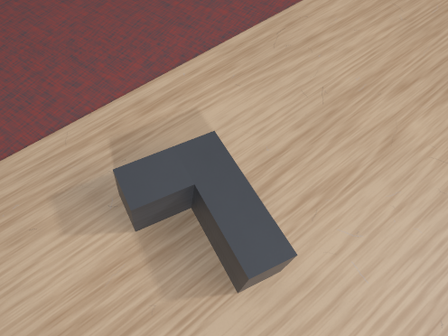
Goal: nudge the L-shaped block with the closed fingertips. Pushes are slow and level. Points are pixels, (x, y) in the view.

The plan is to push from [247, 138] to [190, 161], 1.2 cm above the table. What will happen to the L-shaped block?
It slides, and turns counterclockwise by about 35° (seen from above).
